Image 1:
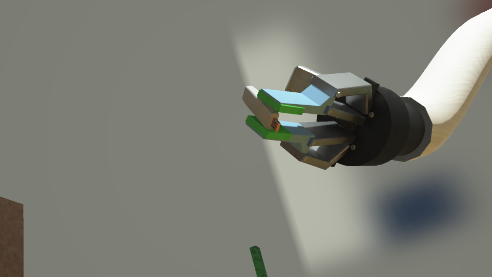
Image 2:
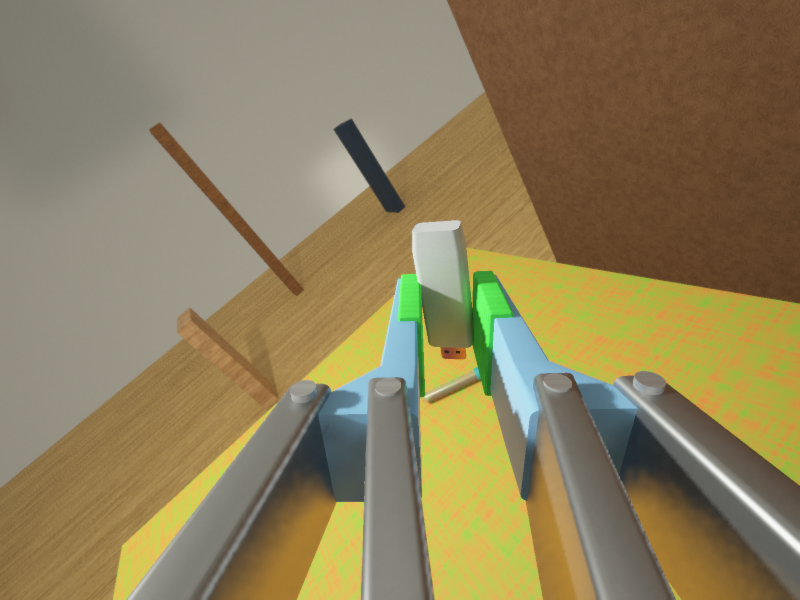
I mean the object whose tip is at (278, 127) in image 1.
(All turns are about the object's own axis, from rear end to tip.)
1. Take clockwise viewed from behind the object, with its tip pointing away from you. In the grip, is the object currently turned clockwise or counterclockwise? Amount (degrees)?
15° clockwise
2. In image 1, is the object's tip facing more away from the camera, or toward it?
Toward
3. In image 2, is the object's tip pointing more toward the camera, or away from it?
Away
